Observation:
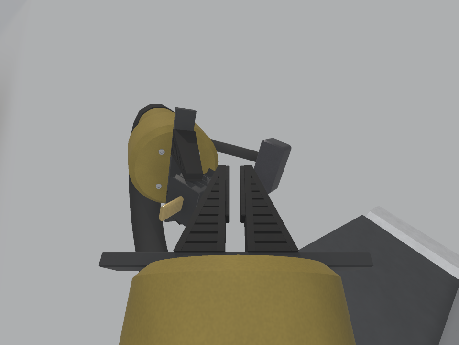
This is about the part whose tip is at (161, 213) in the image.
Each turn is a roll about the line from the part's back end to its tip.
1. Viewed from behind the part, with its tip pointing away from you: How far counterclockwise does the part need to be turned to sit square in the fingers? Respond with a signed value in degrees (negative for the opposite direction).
-4.4

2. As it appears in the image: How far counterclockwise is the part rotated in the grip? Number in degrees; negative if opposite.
-4.4
